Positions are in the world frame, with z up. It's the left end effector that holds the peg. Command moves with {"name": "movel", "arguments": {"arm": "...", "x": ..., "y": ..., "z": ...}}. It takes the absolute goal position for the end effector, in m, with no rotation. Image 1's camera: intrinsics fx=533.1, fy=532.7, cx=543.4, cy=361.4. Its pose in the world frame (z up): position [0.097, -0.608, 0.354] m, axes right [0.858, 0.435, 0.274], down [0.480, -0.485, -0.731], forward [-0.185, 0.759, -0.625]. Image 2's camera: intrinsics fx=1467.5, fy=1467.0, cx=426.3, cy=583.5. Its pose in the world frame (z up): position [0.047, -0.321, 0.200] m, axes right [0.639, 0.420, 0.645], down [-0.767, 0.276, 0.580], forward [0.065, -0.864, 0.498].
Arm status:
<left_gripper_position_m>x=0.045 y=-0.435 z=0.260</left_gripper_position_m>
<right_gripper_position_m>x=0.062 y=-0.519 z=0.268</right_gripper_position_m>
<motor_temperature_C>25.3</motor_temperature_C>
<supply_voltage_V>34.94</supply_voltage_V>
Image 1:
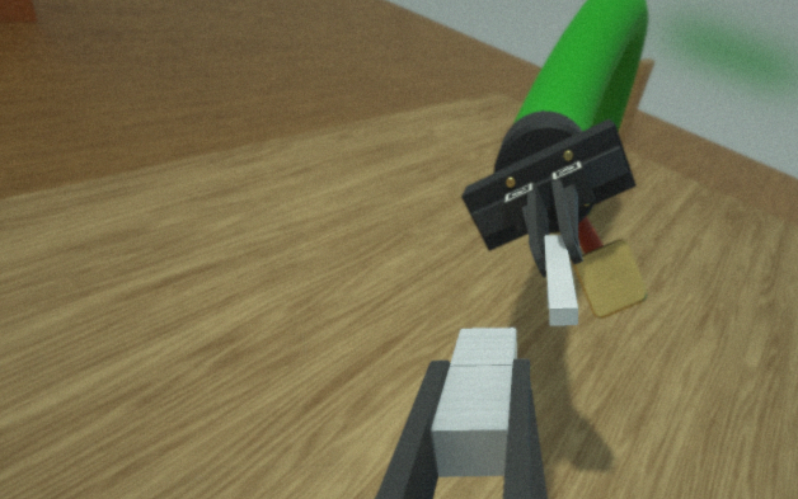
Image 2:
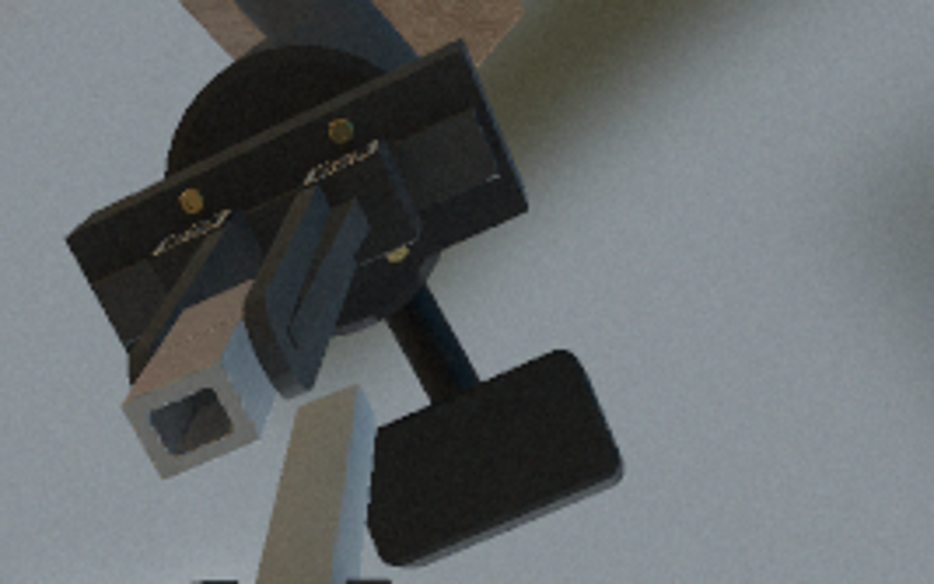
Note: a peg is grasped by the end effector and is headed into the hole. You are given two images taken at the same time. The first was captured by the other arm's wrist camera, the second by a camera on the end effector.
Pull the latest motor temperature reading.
25.3 C
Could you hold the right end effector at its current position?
{"name": "movel", "arguments": {"arm": "right", "x": 0.062, "y": -0.519, "z": 0.268}}
